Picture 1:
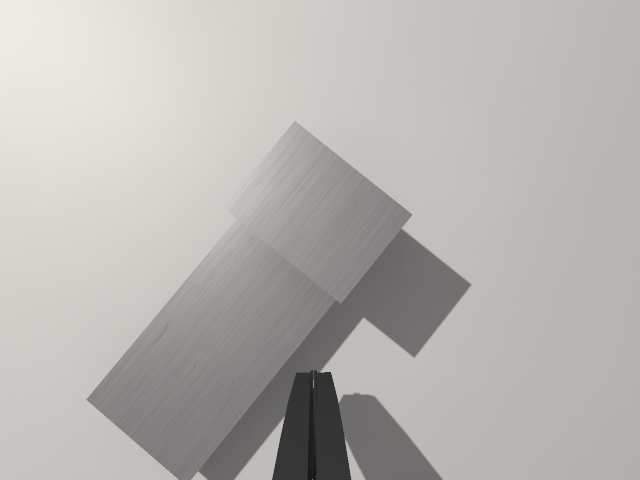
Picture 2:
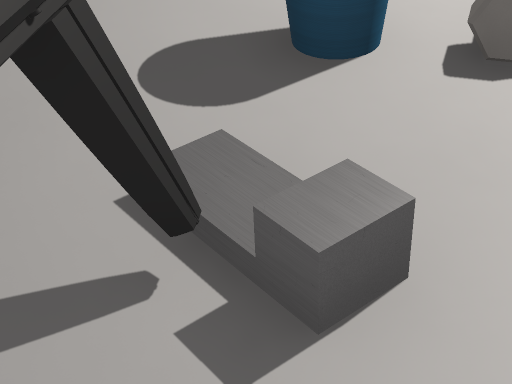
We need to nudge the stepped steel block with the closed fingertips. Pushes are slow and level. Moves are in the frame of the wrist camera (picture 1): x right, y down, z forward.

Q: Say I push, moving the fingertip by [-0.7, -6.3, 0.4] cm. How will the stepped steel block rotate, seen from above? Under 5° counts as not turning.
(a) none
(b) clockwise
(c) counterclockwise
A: c

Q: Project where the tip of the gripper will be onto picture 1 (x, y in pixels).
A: [296, 210]

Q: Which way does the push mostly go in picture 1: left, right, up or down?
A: up
